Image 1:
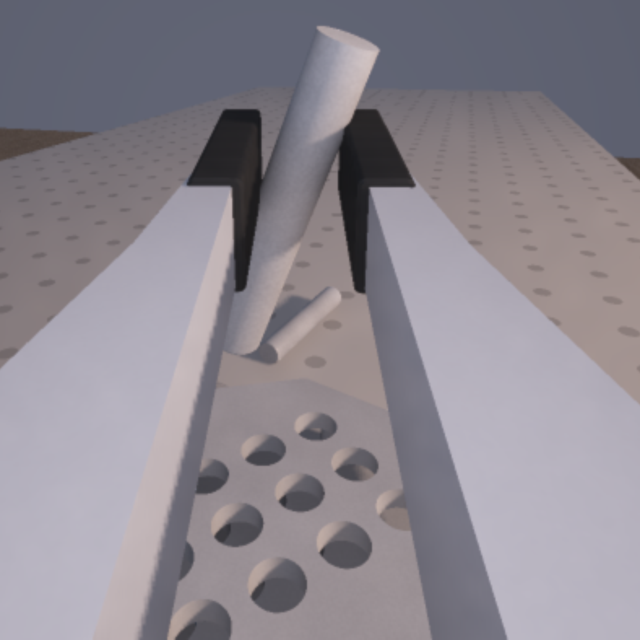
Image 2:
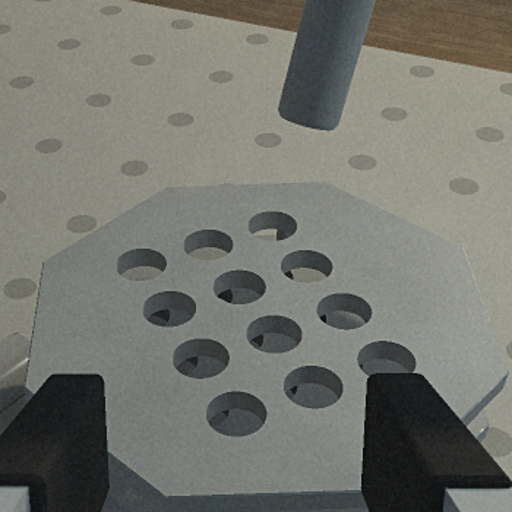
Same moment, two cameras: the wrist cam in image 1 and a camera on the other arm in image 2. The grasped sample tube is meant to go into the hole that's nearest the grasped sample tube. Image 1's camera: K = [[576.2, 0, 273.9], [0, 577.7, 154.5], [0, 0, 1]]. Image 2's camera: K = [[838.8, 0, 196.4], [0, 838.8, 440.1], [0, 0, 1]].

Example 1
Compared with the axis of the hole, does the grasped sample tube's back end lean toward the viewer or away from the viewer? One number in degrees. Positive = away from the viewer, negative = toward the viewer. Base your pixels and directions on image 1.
-13
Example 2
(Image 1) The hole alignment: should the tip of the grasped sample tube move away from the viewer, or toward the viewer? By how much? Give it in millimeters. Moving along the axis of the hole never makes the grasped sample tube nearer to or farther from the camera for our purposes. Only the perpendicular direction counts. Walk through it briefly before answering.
Image 1: tip at (233, 337), hole at (237, 523)
Image 2: tip at (306, 121), hole at (274, 333)
Let g be the gap along the axis, d the offset away from image 1's camera, and s the offset to the right in image 1
s ≈ 0.7 mm
In image 1 it looks 37.2 mm out along the axis: 0.71 g + 0.7 d = 37.2
In image 2 it looks 3.8 mm across the axis (right is positive): -1.0 d - 0.05 s = 3.8
Solving: g = 56.2 mm, d = -3.8 mm
=> 3.8 mm away
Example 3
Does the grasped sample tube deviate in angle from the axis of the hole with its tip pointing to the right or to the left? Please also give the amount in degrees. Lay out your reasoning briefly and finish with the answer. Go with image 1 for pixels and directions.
Tip at (233, 337)
50 mm back along its center line: (304, 153)
If it were straight, that would be at (227, 128)
The difference has a component of 72.9 px to the right
At about 4.73 px/mm, that's 72.9 / 4.73 = 15.4 mm
Its back end leans asin(15.4 / 50) = 18° that way, so its tip points to the left
=> 18° left
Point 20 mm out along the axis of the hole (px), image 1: (235, 458)
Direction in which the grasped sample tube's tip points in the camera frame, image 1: [-0.31, 0.87, 0.39]
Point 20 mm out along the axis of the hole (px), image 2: (278, 269)
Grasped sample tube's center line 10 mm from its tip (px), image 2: (321, 68)
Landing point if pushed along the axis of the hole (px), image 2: (289, 332)
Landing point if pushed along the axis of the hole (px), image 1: (240, 536)
